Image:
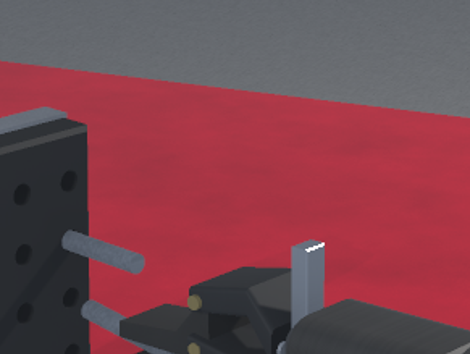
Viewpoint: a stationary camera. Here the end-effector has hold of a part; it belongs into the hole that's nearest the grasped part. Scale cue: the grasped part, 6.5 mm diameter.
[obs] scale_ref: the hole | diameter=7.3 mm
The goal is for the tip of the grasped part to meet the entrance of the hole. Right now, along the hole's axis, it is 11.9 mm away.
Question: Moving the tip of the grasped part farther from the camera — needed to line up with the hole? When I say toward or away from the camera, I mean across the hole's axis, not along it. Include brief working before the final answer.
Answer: Tip at (89, 309), hole at (71, 298)
Gap along the axis ≈ 11.9 mm
Pushed straight in, it lands at (64, 299)
Its miss has a component of 5.4 px closer to the camera
Scale that way ≈ 2.11 px/mm
Offset = 5.4 / 2.11 = 2.6 mm
=> Yes
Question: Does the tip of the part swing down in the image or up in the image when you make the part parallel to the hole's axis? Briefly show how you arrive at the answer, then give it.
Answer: Tip at (89, 309)
30 mm back along its center line: (149, 340)
If it were straight, that would be at (153, 333)
The difference has a component of 8.3 px down in the image
At about 3.18 px/mm, that's 8.3 / 3.18 = 2.6 mm
Its tail end leans asin(2.6 / 30) = 5° that way, so its tip points up in the image
=> Down
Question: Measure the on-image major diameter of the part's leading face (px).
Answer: 20 px
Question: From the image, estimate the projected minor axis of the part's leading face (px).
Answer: 14 px
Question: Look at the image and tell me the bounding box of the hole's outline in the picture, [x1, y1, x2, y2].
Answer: [63, 287, 79, 308]
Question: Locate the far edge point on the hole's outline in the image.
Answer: (78, 300)
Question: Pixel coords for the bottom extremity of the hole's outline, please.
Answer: (67, 308)
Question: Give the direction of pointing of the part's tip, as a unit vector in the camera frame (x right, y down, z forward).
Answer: [-0.64, -0.38, 0.67]
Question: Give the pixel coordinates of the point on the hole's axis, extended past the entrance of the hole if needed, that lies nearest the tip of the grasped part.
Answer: (95, 307)
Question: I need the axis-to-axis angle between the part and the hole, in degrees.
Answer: 5°
